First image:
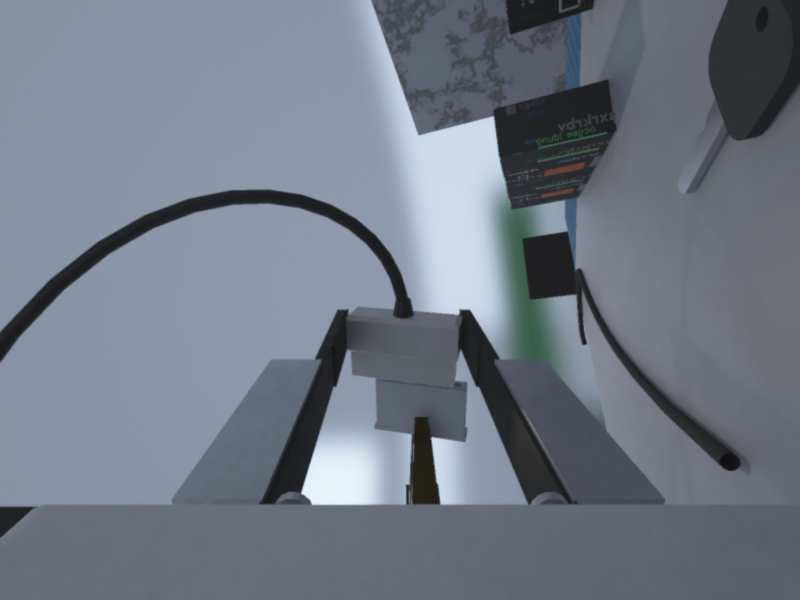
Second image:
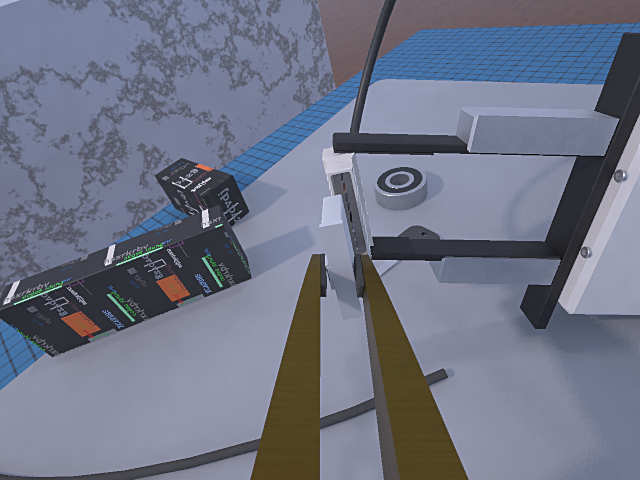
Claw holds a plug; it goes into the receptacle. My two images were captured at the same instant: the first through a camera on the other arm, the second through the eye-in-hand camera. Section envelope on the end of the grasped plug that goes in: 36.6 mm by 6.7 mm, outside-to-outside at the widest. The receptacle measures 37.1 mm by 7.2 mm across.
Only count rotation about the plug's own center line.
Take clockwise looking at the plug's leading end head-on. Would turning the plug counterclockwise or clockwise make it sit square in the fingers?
counterclockwise
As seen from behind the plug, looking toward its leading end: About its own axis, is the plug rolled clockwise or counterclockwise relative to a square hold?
counterclockwise
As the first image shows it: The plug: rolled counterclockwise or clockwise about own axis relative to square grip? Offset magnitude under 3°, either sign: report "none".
clockwise
